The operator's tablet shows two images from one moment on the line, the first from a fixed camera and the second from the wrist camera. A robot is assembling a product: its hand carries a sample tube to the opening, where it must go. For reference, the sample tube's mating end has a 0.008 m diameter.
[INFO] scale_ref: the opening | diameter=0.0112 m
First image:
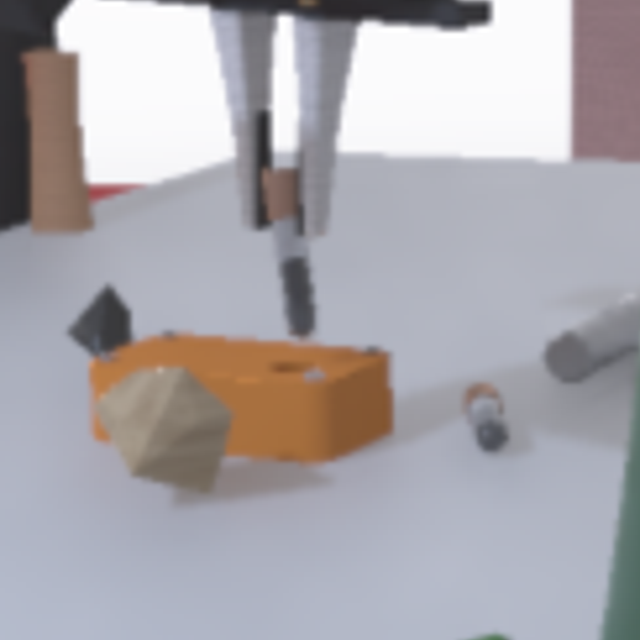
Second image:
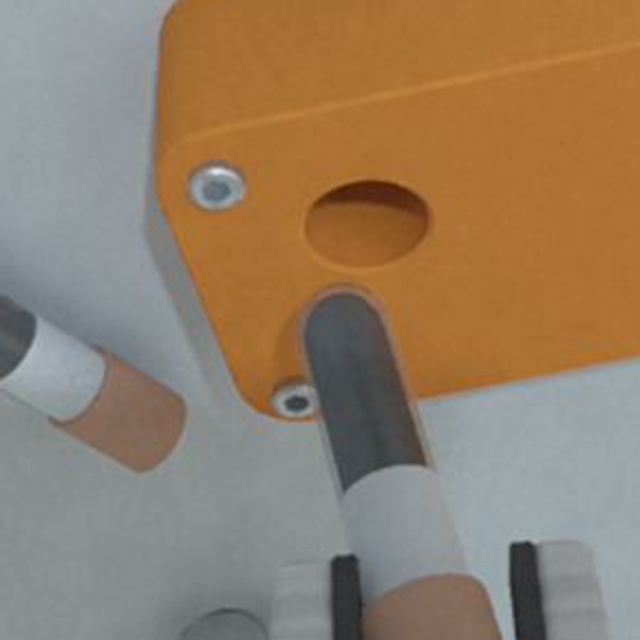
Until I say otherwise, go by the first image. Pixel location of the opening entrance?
(293, 367)

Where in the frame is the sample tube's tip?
(304, 339)

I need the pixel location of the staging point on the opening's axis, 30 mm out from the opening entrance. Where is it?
(290, 246)

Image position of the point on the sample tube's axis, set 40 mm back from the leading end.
(282, 176)

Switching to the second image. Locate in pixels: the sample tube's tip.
(332, 294)

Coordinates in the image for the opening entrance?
(367, 228)

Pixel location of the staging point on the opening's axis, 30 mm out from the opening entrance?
(397, 522)

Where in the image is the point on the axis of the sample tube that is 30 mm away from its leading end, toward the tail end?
(423, 611)

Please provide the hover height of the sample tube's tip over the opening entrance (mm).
7 mm

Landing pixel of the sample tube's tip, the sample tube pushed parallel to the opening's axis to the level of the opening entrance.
(328, 232)

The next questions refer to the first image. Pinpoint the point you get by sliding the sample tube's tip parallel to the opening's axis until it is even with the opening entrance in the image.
(305, 368)

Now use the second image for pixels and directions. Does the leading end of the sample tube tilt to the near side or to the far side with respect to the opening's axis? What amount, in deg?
near side, 1.7°

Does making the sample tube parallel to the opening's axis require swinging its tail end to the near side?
yes

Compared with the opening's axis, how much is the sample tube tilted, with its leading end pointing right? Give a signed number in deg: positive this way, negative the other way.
-9.0

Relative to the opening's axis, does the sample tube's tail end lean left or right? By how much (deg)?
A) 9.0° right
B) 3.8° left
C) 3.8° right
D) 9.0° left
A

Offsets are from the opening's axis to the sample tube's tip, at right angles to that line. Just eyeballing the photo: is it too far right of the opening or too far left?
It's too far left.

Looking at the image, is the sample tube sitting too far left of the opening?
Yes

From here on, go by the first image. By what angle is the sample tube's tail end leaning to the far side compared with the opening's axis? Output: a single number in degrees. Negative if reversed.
6.8
